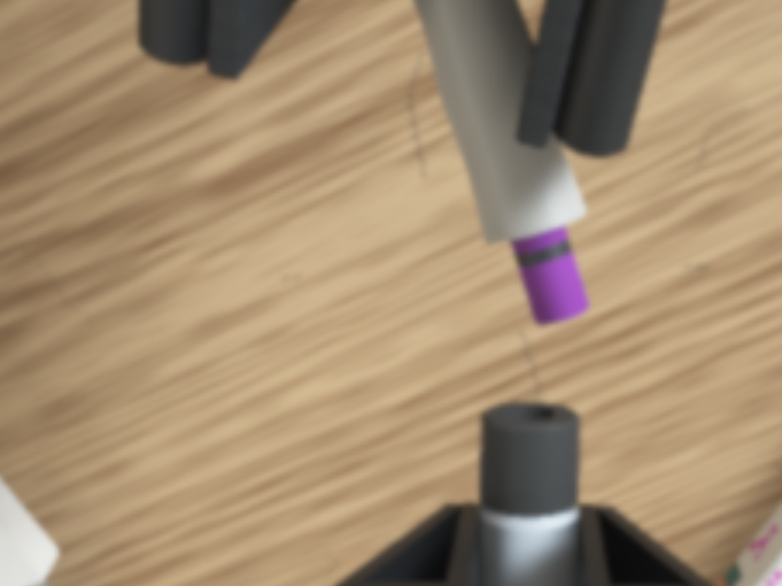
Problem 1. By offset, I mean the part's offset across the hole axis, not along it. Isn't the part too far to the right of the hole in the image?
Yes
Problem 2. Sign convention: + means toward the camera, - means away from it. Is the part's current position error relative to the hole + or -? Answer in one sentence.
The error is +.
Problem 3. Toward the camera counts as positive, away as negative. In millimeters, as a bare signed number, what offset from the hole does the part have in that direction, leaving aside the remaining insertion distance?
15.1
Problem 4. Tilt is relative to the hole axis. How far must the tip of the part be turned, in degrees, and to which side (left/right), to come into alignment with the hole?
18 degrees, left
